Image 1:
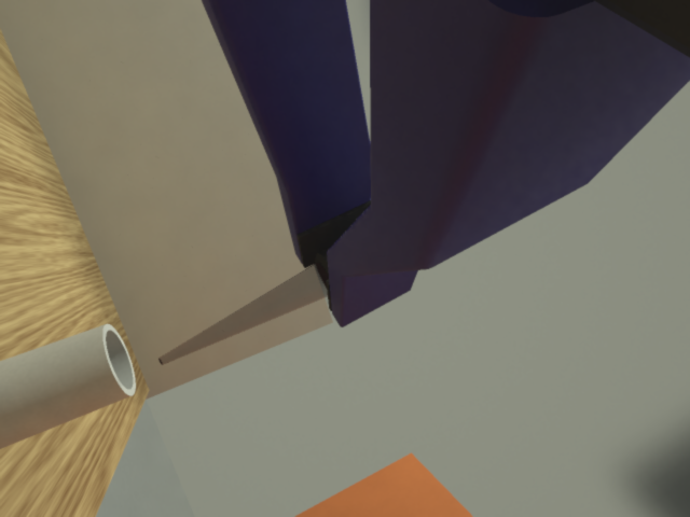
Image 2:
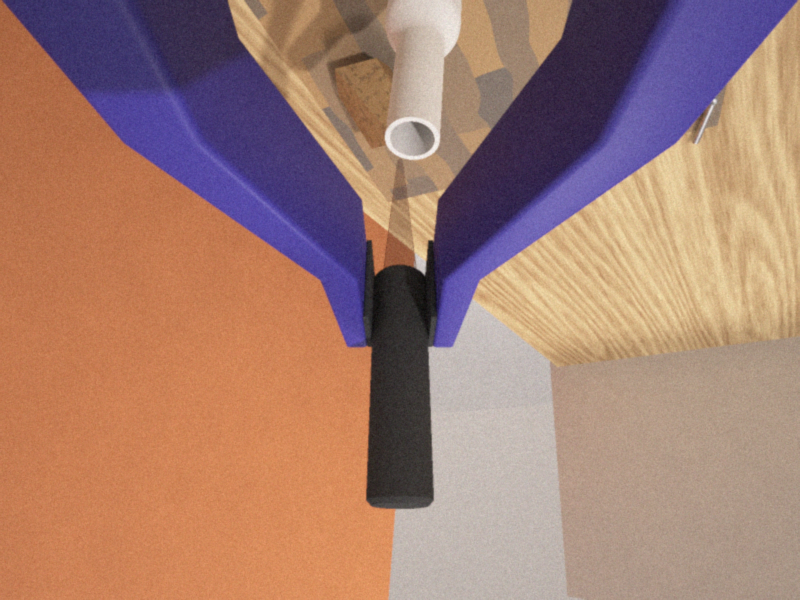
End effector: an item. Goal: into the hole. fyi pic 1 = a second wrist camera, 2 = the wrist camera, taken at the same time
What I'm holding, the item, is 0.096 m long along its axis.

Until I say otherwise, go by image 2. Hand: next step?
Swing the item's rear end 4 deg to the left and 5 deg away from the viewer, pivoting on its leading end. Shift the item 3.1 mm to the right and 2.0 mm toward the viewer. Then guide it straight in.
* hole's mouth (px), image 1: [120, 359]
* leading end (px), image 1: [160, 361]
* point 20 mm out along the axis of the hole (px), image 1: [209, 325]
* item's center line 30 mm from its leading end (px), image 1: [280, 300]
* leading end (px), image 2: [400, 161]
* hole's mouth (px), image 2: [412, 139]
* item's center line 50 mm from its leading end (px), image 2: [400, 302]
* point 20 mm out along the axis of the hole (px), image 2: [407, 190]
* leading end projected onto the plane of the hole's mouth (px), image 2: [401, 143]
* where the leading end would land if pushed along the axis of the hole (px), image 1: [125, 375]
